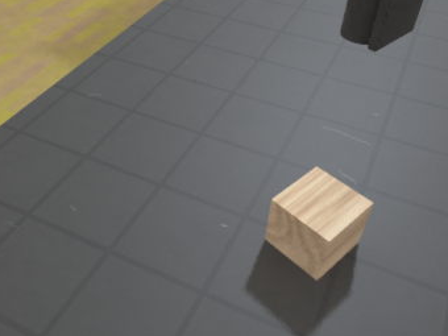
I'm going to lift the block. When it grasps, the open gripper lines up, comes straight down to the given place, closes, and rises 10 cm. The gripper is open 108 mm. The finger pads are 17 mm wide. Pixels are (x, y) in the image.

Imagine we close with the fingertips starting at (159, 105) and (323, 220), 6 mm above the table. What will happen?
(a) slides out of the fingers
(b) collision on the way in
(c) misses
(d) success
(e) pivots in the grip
b
